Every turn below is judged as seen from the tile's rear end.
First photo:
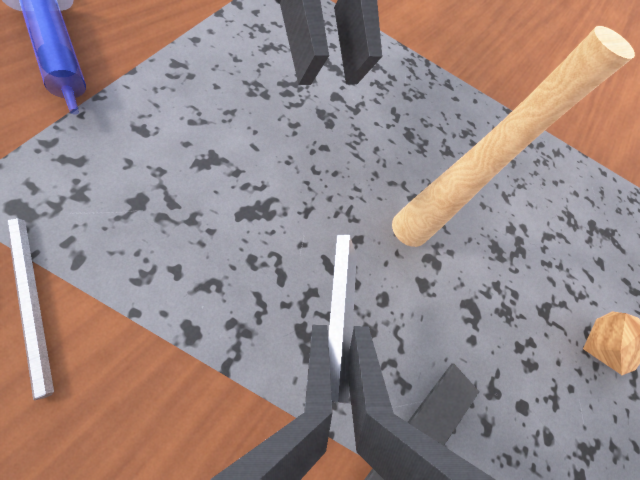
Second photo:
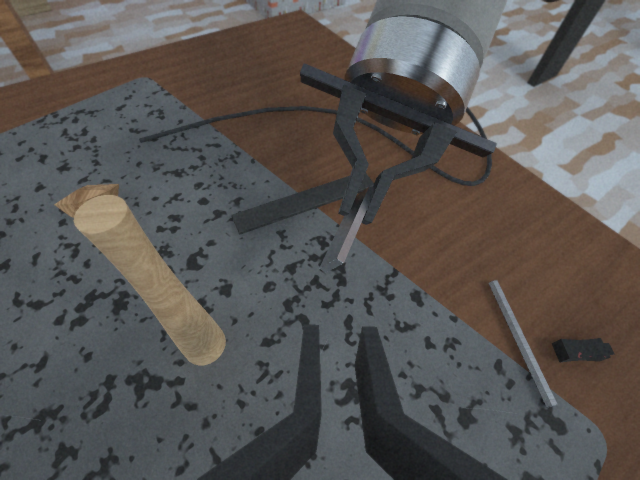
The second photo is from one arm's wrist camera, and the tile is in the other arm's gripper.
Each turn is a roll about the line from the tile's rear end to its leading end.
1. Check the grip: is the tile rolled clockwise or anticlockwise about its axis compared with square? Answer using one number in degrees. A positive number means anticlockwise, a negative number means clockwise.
18

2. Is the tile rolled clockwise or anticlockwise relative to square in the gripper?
Anticlockwise
